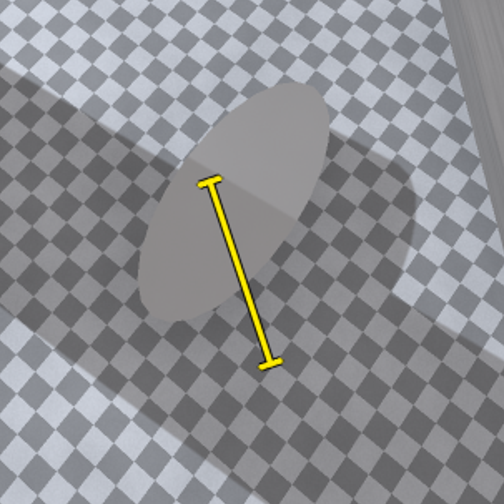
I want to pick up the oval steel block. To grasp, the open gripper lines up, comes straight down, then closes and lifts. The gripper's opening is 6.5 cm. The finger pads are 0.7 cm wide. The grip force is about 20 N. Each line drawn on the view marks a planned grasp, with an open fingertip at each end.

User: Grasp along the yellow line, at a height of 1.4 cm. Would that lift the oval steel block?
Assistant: No.
